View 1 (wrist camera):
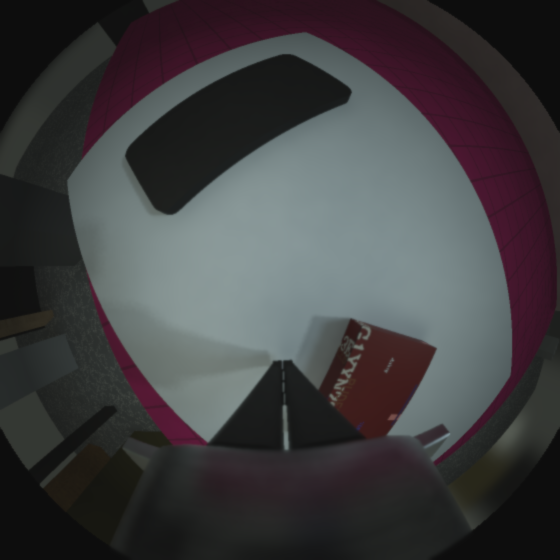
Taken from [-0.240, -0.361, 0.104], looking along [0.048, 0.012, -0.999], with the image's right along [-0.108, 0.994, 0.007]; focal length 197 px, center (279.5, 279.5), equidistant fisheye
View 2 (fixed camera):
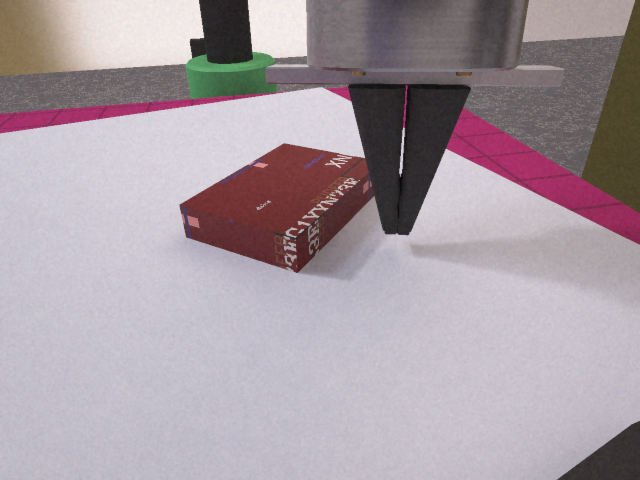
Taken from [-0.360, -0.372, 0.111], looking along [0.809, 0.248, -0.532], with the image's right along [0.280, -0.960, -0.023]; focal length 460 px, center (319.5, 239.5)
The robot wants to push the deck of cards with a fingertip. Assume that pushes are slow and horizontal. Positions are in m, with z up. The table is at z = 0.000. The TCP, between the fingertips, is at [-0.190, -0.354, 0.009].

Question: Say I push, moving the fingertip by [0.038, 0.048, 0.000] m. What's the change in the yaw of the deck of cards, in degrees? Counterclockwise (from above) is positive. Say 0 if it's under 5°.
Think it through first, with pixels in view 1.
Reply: The push goes from [282, 367] to [349, 418].
In view 1, it goes mostly right.
The center of mass is at [367, 395].
The push's line passes below the center of mass.
Pushing right, below the center of mass, turns it counterclockwise.
Answer: 36

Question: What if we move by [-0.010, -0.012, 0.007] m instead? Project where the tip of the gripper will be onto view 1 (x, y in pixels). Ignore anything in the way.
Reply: [261, 353]

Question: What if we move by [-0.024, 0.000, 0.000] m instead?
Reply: [288, 325]
